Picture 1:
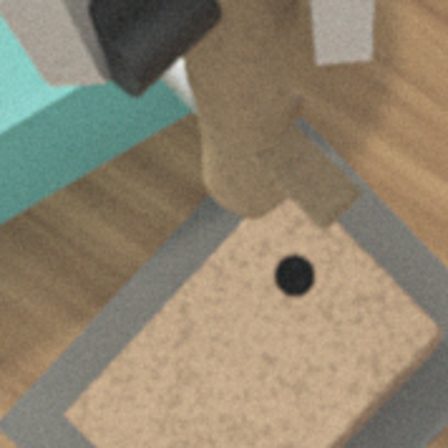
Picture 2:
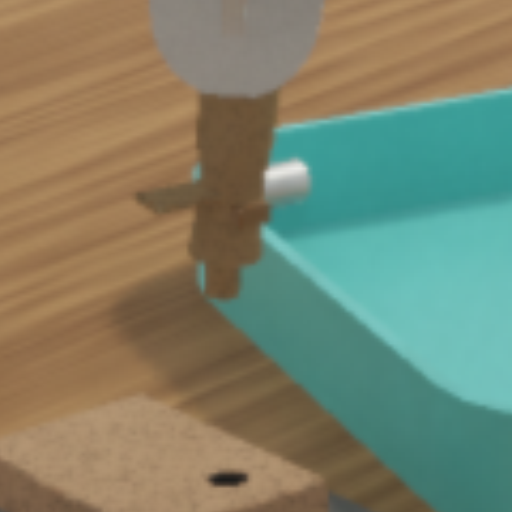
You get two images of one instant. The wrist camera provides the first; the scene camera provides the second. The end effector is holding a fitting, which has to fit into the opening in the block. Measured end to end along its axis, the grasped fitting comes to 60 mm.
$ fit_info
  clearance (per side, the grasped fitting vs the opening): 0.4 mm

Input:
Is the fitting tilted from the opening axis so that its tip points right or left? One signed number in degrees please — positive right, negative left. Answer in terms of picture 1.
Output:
-5
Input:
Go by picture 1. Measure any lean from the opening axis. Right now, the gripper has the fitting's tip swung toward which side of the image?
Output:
Left
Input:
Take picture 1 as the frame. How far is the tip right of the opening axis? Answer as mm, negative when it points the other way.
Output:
-3.3
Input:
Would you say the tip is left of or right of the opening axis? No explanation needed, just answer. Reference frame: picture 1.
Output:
left
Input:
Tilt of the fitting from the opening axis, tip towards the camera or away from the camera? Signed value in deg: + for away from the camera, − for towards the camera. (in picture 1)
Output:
-7
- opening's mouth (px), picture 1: (294, 275)
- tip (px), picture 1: (252, 200)
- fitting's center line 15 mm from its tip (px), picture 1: (244, 119)
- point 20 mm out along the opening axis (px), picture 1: (283, 221)
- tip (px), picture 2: (221, 293)
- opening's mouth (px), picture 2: (228, 478)
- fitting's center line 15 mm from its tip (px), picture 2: (230, 192)
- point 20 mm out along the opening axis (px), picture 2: (221, 348)
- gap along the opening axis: 27.0 mm
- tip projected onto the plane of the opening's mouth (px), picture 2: (230, 470)
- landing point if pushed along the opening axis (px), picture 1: (272, 277)
